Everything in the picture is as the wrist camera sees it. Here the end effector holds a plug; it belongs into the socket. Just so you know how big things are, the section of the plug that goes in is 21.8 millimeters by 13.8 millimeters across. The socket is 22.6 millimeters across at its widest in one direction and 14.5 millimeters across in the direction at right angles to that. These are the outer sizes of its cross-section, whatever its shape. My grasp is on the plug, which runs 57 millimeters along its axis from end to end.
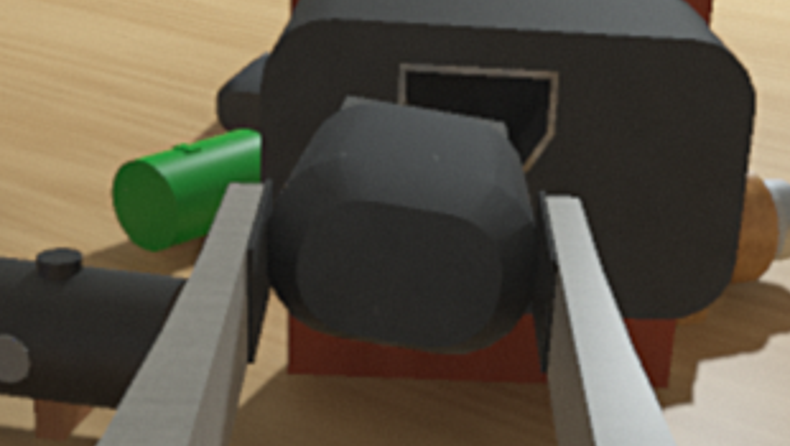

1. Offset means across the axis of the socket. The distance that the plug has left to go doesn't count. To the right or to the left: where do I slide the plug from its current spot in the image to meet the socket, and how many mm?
To the right, 8.6 mm
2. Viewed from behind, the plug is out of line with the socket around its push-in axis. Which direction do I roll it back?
Counterclockwise
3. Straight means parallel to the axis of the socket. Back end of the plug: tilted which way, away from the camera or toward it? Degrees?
Toward the camera, 5°
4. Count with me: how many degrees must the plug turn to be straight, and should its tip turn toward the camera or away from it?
5 degrees, toward the camera.
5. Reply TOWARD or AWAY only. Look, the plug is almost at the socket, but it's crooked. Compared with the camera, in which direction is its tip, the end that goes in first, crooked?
AWAY
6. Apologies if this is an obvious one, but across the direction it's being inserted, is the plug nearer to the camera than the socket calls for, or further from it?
nearer
